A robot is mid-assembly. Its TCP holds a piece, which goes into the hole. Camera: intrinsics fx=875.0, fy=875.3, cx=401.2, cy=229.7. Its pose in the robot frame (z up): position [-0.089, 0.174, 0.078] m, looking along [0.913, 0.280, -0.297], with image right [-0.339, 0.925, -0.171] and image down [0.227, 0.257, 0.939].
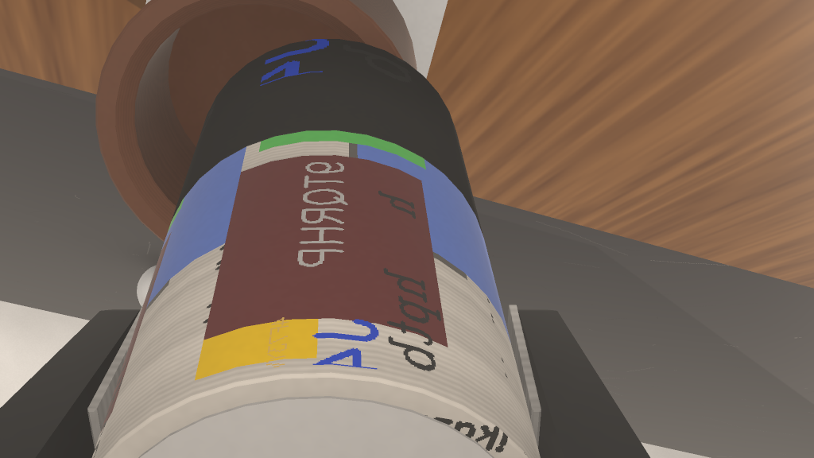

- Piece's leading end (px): (330, 162)
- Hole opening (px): (259, 136)
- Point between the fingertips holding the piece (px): (330, 328)
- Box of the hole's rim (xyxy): [130, 9, 386, 248]
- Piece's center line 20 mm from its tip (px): (328, 245)
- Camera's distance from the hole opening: 11.9 cm
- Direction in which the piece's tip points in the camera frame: [-0.05, -0.52, 0.85]
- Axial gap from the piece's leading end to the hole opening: 5.8 mm
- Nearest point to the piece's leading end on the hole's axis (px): (254, 152)
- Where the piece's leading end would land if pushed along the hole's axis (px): (333, 146)
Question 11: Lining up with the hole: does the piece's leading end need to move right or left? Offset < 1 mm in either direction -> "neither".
Left
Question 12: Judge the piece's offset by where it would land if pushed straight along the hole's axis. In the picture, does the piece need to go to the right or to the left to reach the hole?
It needs to go to the left.
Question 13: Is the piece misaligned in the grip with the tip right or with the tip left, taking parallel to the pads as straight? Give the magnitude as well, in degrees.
Left, 3 deg
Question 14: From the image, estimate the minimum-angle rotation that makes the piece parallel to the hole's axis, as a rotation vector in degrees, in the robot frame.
[3, -3, 3]
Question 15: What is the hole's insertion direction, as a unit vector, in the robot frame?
[0.72, 0.12, -0.68]
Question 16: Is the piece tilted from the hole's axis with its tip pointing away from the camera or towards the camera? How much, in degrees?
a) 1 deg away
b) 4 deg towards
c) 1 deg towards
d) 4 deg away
b
